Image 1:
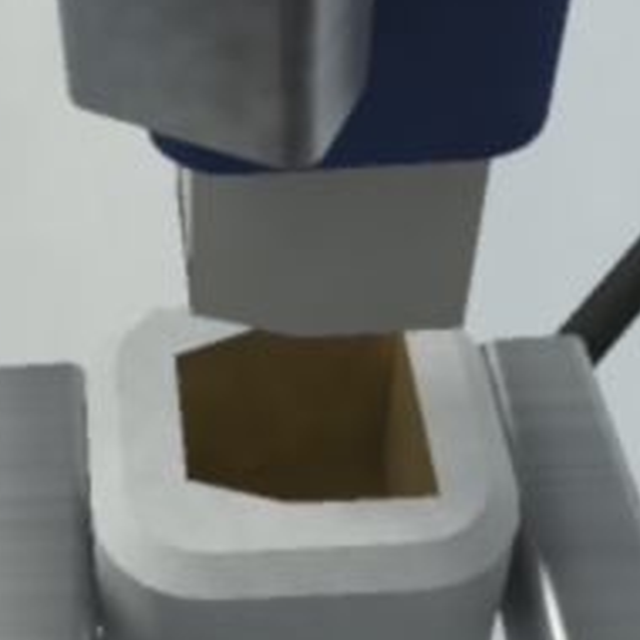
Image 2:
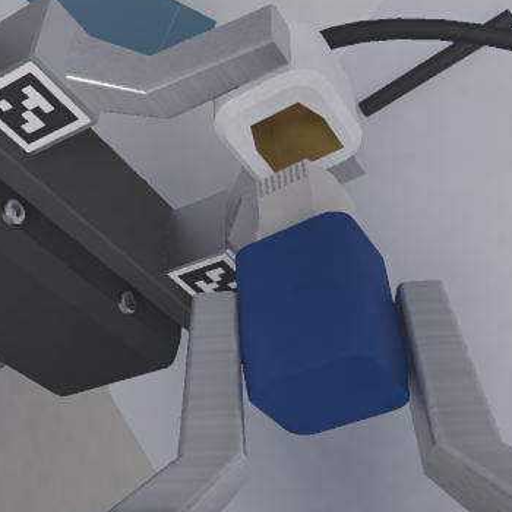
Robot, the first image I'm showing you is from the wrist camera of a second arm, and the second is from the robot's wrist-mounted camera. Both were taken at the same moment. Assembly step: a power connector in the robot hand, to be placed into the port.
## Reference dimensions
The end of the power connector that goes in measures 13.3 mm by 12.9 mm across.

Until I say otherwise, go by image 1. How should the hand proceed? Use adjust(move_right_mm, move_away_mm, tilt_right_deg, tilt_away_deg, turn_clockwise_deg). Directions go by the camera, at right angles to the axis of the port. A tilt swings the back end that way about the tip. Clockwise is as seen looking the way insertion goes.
adjust(0.0, 0.0, 0, 0, 0)
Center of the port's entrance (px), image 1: (299, 409)
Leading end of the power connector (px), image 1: (311, 247)
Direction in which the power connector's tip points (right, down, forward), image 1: [0.08, 0.68, 0.73]
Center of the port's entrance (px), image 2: (292, 139)
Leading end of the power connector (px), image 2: (300, 193)
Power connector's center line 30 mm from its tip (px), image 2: (322, 349)
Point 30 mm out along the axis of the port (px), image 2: (311, 273)
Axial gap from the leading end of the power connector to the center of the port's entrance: 13 mm
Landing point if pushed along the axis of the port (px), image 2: (292, 139)
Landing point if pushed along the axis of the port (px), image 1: (299, 409)
